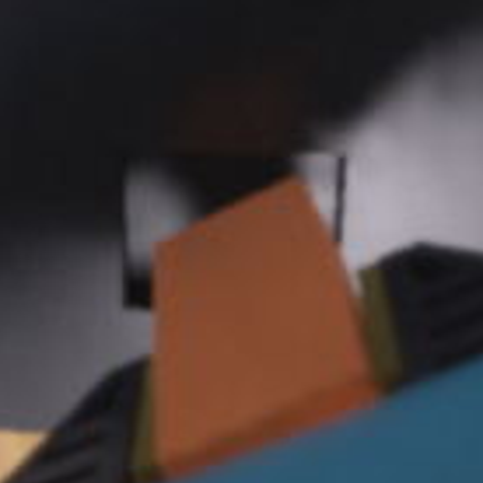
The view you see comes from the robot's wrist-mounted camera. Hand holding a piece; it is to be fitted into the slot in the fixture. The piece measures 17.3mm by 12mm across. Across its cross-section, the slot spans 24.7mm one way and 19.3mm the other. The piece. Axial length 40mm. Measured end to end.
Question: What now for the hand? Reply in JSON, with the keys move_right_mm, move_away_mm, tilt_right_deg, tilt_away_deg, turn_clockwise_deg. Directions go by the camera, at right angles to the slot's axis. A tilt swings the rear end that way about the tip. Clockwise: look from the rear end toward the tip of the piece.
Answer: {"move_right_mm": -1.9, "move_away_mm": -0.2, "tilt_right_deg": -3, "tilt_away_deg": 0, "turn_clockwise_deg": 27}
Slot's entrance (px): [232, 235]
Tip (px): [251, 253]
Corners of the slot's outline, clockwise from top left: [120, 151], [347, 155], [337, 312], [123, 310]
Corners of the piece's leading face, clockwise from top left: [153, 242], [300, 172], [345, 263], [203, 329]
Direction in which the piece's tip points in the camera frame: [-0.09, -0.37, 0.93]
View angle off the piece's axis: 25°
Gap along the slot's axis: 4.6 mm
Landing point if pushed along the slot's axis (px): [249, 235]
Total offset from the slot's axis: 1.9 mm
